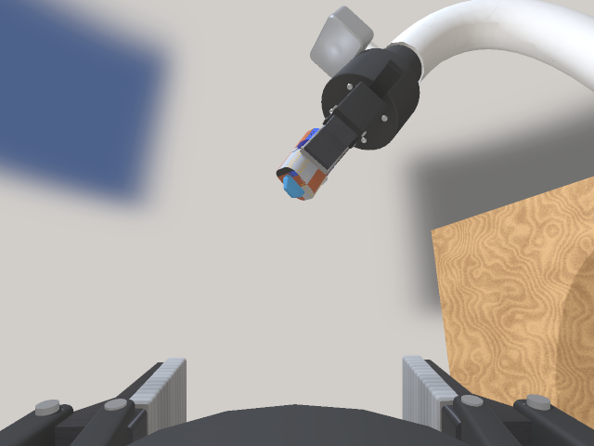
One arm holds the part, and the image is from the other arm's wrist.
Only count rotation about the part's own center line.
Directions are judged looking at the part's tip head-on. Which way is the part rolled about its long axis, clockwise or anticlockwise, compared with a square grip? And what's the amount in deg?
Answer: 20.1° clockwise
